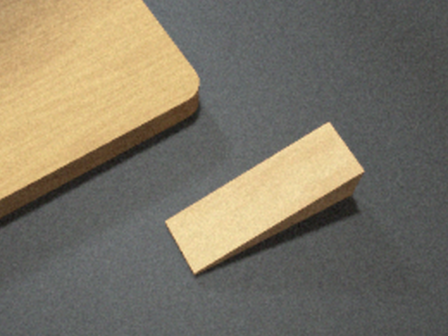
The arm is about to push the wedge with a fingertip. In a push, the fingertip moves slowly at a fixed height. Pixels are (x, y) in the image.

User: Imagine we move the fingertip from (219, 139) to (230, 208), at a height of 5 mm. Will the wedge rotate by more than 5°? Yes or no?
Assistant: Yes
